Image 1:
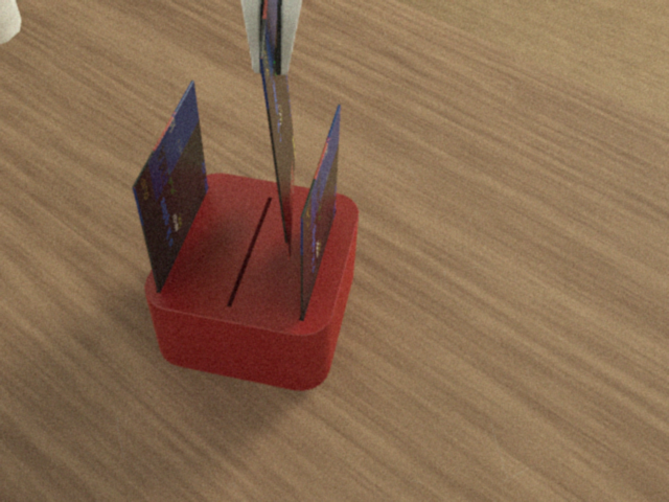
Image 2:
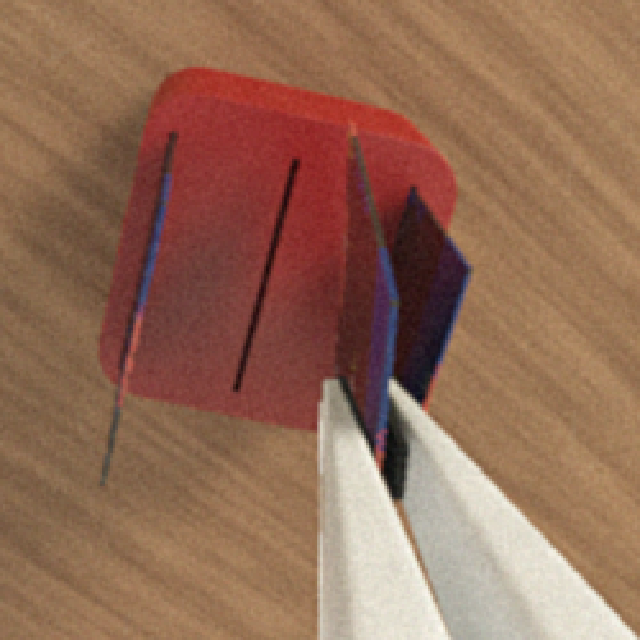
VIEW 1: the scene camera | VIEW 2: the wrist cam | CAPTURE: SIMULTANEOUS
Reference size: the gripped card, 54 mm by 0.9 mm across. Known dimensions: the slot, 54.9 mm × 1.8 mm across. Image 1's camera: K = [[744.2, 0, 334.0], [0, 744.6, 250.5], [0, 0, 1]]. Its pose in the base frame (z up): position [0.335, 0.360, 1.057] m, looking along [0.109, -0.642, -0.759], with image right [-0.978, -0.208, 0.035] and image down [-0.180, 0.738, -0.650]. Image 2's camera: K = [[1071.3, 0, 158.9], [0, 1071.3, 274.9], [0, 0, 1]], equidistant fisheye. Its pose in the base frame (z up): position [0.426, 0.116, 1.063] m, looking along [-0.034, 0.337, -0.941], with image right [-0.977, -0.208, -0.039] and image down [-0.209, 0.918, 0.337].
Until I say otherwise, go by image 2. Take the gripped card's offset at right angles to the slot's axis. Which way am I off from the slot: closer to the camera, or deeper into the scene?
Closer to the camera.
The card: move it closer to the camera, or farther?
Farther
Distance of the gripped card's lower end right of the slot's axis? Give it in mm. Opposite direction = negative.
+17.4
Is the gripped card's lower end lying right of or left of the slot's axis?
right
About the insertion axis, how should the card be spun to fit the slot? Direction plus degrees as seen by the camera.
CW 12°
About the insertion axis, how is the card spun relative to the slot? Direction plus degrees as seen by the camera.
CCW 12°
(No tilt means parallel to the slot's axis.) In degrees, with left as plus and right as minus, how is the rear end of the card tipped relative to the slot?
+5°
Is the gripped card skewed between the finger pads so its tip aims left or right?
right
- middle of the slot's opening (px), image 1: [250, 248]
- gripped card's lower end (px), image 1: [291, 203]
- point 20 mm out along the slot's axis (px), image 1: [248, 211]
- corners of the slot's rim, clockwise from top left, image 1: [267, 197], [272, 198], [231, 305], [226, 304]
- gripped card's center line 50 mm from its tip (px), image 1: [278, 97]
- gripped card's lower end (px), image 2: [344, 252]
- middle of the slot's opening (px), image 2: [265, 279]
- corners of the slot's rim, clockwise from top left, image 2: [291, 160], [299, 162], [239, 390], [232, 389]
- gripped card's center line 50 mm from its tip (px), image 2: [359, 366]
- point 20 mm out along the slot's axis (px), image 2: [270, 314]
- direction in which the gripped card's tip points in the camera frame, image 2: [0.11, -0.38, 0.92]
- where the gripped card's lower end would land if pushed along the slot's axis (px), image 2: [336, 232]
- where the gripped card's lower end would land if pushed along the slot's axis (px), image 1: [292, 227]
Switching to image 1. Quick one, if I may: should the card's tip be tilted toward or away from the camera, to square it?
Toward
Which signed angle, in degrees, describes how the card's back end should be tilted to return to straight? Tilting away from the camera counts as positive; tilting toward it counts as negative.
+2°
